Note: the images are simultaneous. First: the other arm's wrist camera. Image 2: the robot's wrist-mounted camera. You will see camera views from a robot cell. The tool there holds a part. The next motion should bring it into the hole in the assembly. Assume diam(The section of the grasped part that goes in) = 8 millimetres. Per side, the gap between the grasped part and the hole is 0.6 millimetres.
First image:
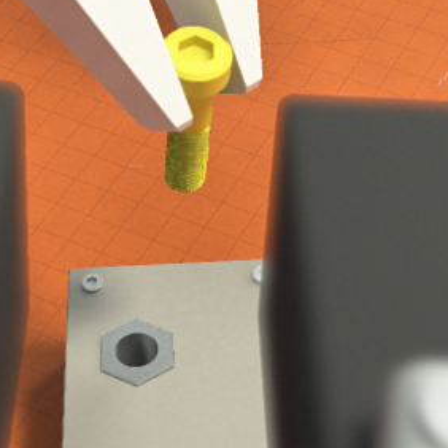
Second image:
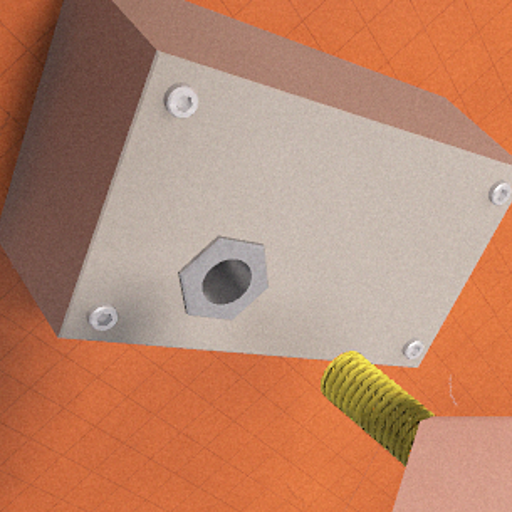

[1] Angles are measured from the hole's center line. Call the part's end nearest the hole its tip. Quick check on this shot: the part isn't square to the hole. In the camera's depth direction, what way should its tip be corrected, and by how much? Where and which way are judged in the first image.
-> Toward the camera, 8°

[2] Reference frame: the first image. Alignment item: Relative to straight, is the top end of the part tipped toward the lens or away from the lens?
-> The top end is tipped 8° toward the lens.

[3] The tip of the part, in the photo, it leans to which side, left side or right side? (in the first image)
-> left

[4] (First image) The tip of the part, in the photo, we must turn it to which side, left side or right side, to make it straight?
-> right

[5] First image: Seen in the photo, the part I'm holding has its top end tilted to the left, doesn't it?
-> No

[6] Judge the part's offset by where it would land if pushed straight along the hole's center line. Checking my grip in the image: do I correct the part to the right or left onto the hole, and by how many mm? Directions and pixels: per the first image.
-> Left, 13 mm

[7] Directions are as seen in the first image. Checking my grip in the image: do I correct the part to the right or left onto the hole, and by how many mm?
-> Left, 13 mm

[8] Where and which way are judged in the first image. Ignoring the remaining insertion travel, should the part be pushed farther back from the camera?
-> No.

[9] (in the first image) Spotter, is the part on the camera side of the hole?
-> No

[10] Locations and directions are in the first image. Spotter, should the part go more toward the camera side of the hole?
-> Yes
